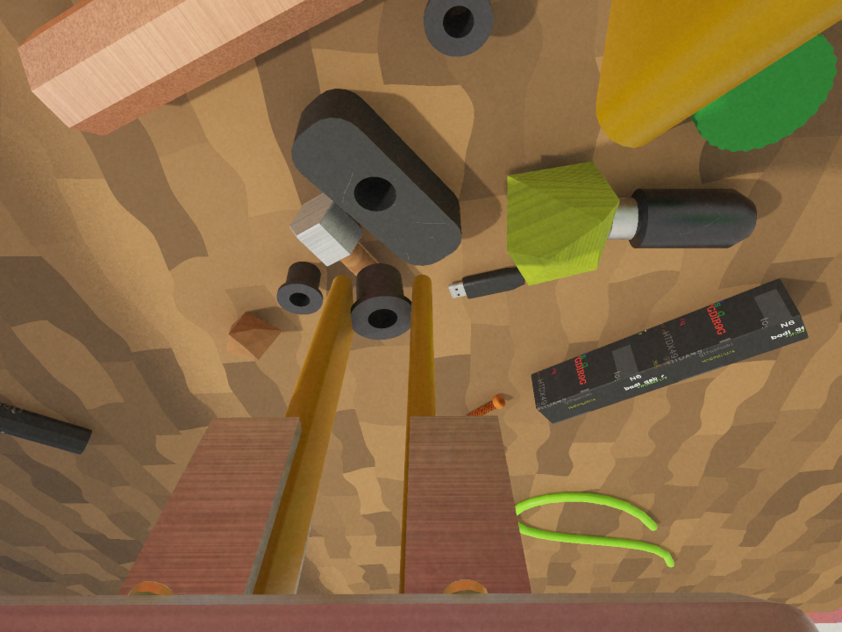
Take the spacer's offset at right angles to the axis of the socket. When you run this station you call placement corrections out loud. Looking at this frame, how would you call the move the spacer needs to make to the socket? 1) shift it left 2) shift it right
1

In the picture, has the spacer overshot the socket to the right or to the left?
It has overshot to the right.

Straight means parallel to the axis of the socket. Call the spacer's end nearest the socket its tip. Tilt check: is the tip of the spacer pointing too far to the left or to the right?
left

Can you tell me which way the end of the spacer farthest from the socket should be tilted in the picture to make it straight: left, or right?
Left

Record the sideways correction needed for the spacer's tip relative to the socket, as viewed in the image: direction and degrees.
Right, 7°

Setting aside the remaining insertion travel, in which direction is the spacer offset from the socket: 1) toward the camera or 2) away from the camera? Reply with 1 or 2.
2
